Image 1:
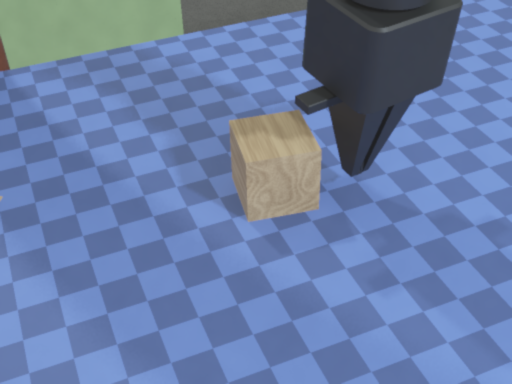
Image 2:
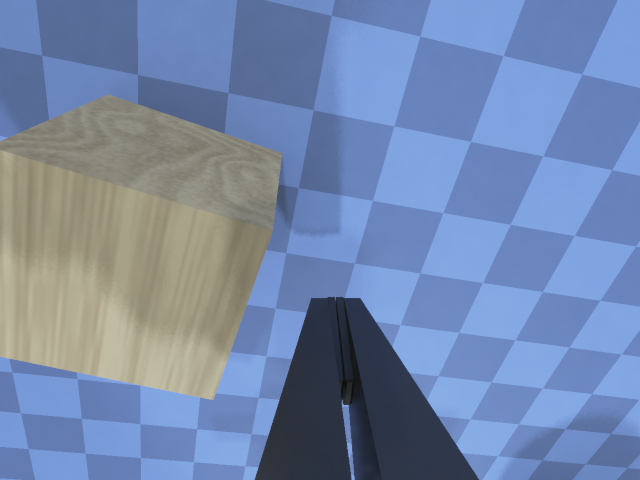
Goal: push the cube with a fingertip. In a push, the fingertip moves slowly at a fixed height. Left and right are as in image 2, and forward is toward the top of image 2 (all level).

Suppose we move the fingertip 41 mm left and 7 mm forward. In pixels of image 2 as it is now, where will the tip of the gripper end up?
(185, 291)

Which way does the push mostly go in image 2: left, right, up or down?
left

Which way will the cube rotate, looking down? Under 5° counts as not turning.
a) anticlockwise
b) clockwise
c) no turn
b

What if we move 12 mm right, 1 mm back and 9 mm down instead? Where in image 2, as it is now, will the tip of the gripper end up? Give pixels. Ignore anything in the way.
(372, 291)

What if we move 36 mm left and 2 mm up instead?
(202, 316)

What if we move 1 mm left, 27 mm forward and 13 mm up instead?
(337, 249)
